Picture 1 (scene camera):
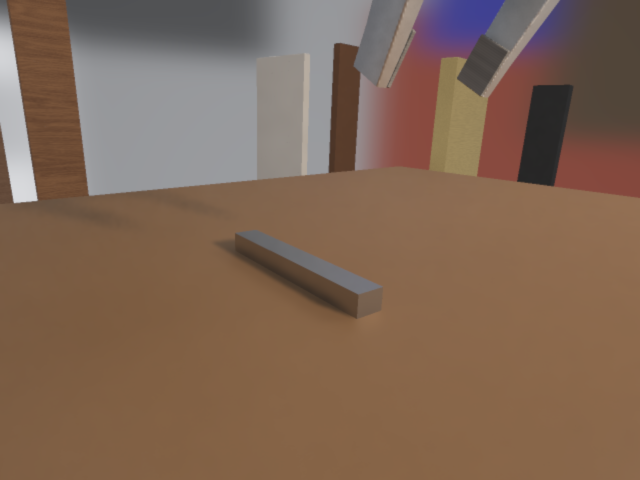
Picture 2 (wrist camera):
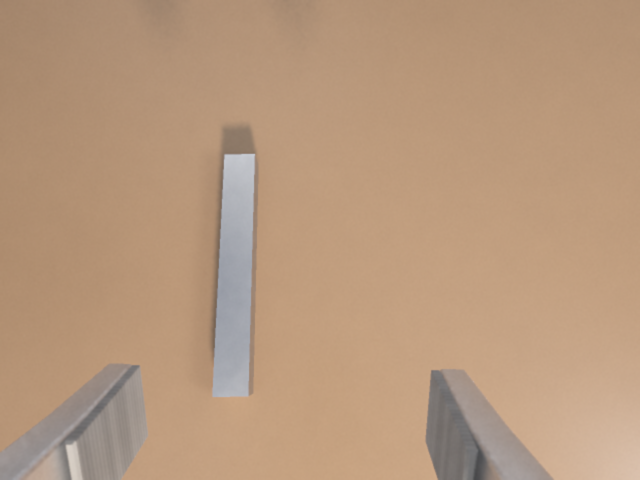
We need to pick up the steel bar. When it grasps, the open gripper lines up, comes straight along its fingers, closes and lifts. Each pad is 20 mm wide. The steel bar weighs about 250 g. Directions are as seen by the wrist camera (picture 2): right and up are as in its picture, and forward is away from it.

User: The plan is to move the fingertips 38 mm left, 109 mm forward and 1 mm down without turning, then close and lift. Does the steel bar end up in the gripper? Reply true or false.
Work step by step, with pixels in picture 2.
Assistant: Open fingertips: (164, 317) and (296, 319)
Their height above the table: 12 mm
Way in: clear.
The fingers overlap it by 7 mm from their tips.
Width at the pads: 17 mm
Once gripped, the pads press on it head-on.
Weight: about 250 g
Center of mass: (238, 267)
The pads can hold that.
Answer: true

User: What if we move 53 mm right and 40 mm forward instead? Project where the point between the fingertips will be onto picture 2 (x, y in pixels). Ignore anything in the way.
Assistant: (450, 355)

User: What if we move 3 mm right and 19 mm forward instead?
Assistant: (301, 375)

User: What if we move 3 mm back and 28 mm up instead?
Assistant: (284, 289)

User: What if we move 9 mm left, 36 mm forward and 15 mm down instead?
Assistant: (266, 403)
